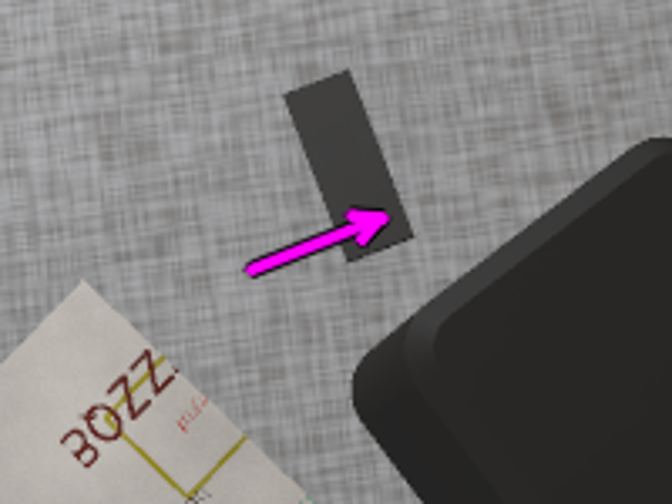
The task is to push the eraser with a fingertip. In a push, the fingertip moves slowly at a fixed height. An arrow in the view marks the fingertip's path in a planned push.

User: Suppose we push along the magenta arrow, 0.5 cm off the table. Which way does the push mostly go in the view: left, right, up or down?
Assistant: right

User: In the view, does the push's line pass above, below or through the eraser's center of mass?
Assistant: Below it

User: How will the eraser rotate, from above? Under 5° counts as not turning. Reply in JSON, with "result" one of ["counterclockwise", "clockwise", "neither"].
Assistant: {"result": "counterclockwise"}
